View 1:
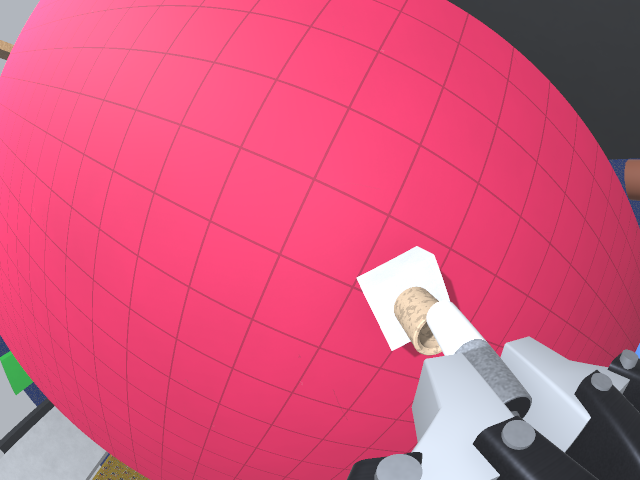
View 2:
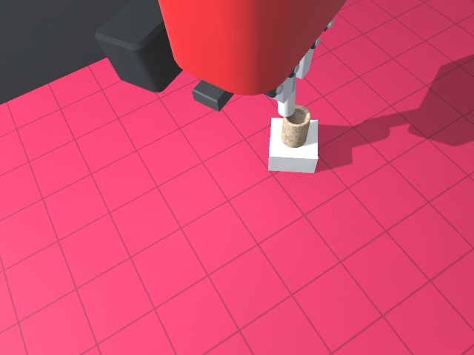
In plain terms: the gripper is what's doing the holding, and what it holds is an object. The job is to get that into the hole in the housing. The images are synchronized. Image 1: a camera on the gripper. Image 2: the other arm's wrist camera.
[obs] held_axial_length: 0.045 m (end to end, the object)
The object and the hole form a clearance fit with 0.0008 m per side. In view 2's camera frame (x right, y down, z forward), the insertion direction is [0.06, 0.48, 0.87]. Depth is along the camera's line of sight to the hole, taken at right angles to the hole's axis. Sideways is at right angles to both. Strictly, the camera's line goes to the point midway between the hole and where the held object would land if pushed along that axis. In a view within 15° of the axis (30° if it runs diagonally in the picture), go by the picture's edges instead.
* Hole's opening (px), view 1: [437, 334]
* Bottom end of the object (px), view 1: [441, 315]
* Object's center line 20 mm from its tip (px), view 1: [465, 349]
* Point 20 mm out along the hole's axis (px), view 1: [466, 369]
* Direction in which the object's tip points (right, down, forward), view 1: [0.13, -0.15, 0.98]
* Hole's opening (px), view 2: [297, 115]
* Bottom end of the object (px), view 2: [286, 109]
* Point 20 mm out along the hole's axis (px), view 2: [300, 93]
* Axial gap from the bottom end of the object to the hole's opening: 0.8 mm
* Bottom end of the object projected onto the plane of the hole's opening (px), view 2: [286, 110]
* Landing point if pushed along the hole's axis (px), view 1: [440, 314]
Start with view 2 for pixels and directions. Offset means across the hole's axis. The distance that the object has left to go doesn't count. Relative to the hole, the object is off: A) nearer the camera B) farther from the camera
B
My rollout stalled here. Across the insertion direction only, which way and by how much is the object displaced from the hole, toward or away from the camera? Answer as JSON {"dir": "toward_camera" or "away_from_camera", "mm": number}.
{"dir": "away_from_camera", "mm": 2.7}
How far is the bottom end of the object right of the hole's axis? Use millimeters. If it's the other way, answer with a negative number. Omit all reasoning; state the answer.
-7.1
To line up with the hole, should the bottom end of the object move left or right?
Right
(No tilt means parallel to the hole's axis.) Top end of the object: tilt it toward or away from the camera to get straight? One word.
away
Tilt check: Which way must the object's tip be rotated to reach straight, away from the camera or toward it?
The tip must be rotated 7° toward the camera.
